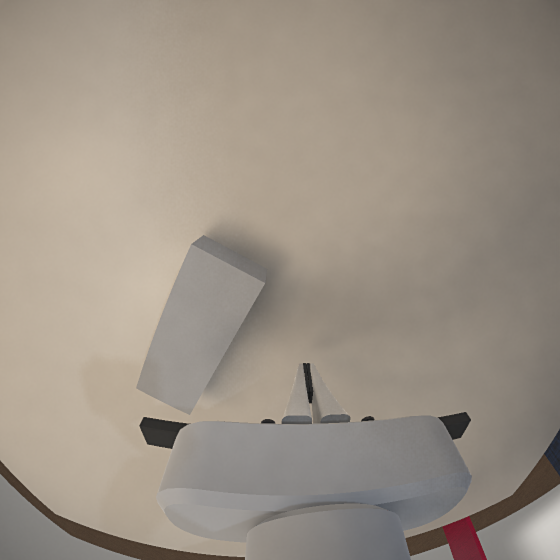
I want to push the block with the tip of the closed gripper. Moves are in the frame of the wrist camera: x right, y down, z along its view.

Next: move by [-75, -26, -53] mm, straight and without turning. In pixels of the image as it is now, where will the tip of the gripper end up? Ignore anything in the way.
[102, 333]

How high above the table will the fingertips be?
56 mm

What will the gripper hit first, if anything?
Nothing

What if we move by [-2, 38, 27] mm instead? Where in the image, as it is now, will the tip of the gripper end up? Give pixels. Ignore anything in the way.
[297, 411]
